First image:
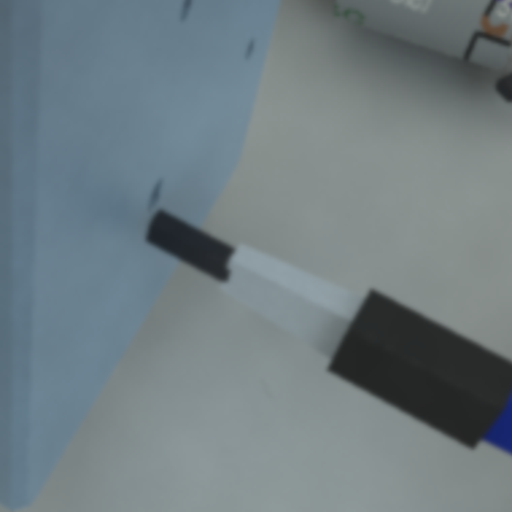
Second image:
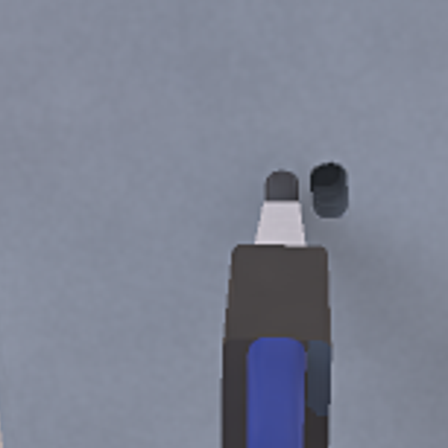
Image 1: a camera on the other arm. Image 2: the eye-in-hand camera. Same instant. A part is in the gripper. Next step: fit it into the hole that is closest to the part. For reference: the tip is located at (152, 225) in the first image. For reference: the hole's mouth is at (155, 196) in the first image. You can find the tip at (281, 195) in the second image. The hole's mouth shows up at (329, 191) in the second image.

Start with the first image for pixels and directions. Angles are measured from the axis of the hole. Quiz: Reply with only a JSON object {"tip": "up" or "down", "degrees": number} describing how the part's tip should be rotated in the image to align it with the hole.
{"tip": "down", "degrees": 3}

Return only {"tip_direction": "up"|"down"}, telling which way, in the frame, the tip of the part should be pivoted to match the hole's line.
{"tip_direction": "down"}

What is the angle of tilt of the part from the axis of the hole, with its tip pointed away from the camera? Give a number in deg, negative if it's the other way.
1

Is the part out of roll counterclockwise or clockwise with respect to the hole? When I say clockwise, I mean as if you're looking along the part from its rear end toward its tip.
clockwise

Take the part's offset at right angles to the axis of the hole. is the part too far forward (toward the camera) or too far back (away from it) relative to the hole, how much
too far forward, 2.2 mm

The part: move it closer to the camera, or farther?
Farther

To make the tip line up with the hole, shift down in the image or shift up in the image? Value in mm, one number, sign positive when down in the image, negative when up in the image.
-2.4

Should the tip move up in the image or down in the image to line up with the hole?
up
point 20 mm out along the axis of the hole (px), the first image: (357, 288)
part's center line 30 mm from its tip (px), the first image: (459, 388)
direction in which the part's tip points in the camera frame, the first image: [-0.85, -0.47, 0.22]
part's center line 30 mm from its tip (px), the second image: (276, 375)
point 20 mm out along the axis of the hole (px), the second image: (352, 289)
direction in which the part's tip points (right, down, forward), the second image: [0.01, -0.40, 0.92]
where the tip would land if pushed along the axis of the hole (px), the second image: (281, 190)
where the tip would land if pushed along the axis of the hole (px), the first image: (139, 218)
